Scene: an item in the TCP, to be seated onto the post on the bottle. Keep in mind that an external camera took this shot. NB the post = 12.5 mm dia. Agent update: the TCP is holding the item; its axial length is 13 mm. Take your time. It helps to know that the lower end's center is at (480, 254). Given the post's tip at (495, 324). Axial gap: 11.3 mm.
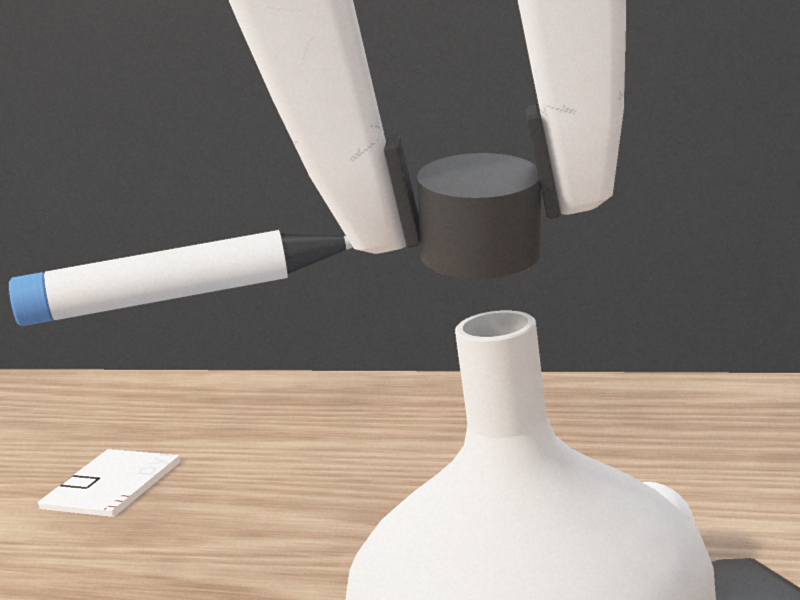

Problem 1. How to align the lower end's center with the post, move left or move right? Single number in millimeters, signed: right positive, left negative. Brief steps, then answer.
Lower end at (480, 254), post at (495, 324)
Gap along the axis ≈ 11.3 mm
Pushed straight on, it lands at (489, 323)
Its miss has a component of 6.0 px left
Scale that way ≈ 6.47 px/mm
Offset = 6.0 / 6.47 = 0.9 mm
Answer: +0.9
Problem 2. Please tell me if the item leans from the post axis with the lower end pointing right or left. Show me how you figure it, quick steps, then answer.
Lower end at (480, 254)
10 mm back along its center line: (479, 193)
If it were straight, that would be at (472, 192)
The difference has a component of 6.3 px right
At about 6.68 px/mm, that's 6.3 / 6.68 = 0.9 mm
Its top leans asin(0.9 / 10) = 5° that way, so its lower end points left
Answer: left
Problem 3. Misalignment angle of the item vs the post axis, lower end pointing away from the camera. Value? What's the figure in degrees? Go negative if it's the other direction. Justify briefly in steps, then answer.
Lower end at (480, 254)
10 mm back along its center line: (479, 193)
If it were straight, that would be at (472, 192)
The difference has a component of 2.0 px toward the camera
At about 1.79 px/mm, that's 2.0 / 1.79 = 1.1 mm
Its top leans asin(1.1 / 10) = 6° that way, so its lower end points away from the camera
Answer: +6
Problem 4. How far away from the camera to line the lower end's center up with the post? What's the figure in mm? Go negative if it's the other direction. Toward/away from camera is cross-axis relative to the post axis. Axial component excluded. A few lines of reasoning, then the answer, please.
Lower end at (480, 254), post at (495, 324)
Gap along the axis ≈ 11.3 mm
Pushed straight on, it lands at (489, 323)
Its miss has a component of 1.3 px away from the camera
Scale that way ≈ 2.27 px/mm
Offset = 1.3 / 2.27 = 0.6 mm
Answer: -0.6
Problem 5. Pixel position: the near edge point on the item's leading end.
(482, 280)
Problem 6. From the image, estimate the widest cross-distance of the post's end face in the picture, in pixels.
81
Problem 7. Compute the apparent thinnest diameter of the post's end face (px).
28
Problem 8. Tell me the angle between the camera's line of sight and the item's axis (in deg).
66
